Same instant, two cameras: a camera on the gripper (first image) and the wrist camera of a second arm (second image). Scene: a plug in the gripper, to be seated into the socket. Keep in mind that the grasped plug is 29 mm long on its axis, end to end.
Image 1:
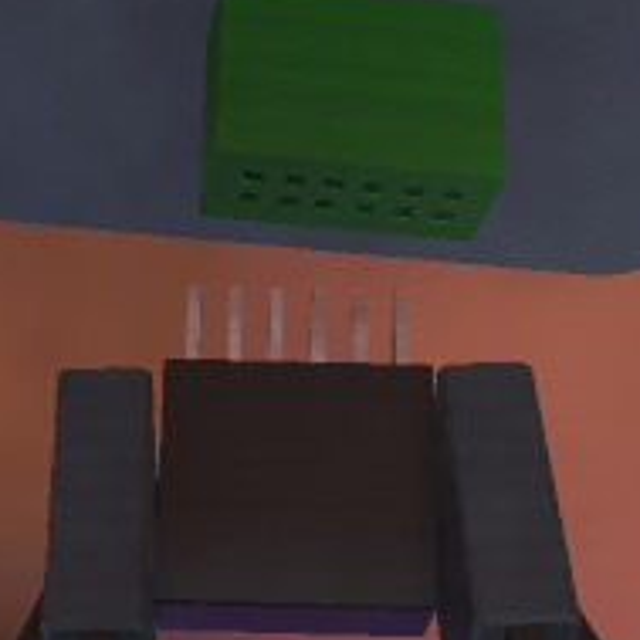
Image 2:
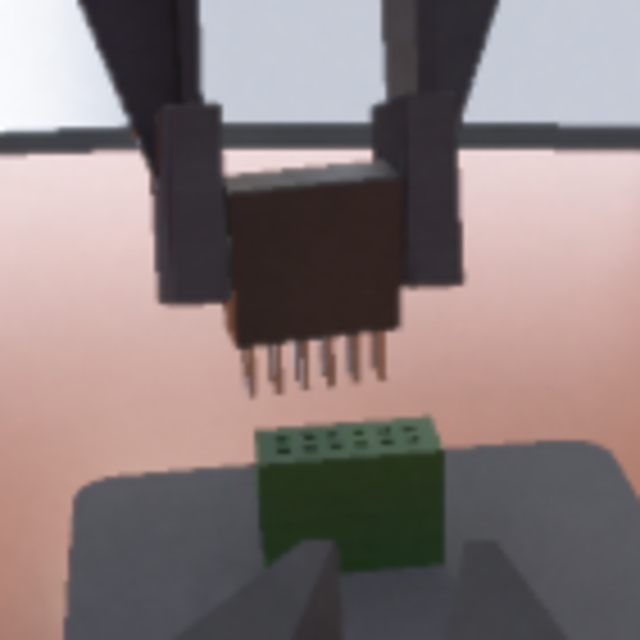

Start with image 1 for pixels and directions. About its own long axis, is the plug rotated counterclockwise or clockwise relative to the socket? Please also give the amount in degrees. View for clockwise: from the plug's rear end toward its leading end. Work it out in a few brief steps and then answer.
Across its leading end, its midline runs from (189, 297) to (405, 302)
Matched to the socket, that would run from (189, 290) to (402, 309)
So it's rolled about 8° counterclockwise
Answer: Counterclockwise, 8°

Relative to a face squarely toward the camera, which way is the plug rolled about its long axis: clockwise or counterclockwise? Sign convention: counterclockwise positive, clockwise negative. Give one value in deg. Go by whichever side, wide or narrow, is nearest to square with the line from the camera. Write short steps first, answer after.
Across its leading end, its midline runs from (189, 297) to (405, 302)
Square to the camera, that would run from (189, 299) to (405, 300)
So it's rolled about 2° clockwise
Answer: -2

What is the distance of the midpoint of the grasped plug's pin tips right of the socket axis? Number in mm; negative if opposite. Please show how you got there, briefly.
Leading end at (296, 299), socket at (349, 198)
Gap along the axis ≈ 9.6 mm
Pushed straight in, it lands at (298, 203)
Its miss has a component of 51.1 px left
Scale that way ≈ 11.42 px/mm
Offset = 51.1 / 11.42 = 4.5 mm
Answer: -4.5

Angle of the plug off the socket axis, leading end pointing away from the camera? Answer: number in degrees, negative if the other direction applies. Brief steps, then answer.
If it were straight, the plug would be seen about 63° from end-on
It's seen about 63° from end-on
Its rear end leans 63 - 63 = 0°
Answer: 0

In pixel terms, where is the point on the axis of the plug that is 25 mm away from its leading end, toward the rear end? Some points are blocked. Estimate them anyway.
(293, 577)

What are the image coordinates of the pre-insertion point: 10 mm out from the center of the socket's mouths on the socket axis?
(349, 300)

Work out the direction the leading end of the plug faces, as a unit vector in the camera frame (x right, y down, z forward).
[0.03, -0.93, 0.37]

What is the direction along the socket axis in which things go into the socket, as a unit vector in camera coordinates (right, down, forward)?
[0.03, -0.93, 0.37]

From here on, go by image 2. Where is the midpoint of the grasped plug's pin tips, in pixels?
(314, 382)

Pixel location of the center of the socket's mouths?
(347, 439)

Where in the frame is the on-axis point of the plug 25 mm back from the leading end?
(309, 201)

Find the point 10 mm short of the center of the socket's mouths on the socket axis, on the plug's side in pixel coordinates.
(345, 372)

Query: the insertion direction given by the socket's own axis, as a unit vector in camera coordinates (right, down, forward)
[-0.04, 0.85, 0.53]

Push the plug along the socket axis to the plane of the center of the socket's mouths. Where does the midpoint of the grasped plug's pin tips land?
(317, 447)

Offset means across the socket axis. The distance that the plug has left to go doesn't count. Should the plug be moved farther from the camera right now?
Yes
